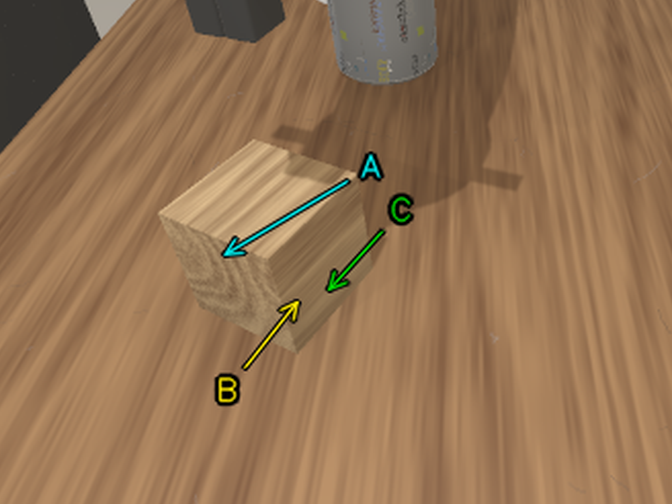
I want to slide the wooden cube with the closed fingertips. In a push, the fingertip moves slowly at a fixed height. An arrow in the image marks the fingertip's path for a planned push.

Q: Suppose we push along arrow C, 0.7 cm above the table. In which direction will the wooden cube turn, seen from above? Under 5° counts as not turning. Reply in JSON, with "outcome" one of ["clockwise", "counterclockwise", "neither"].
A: {"outcome": "clockwise"}
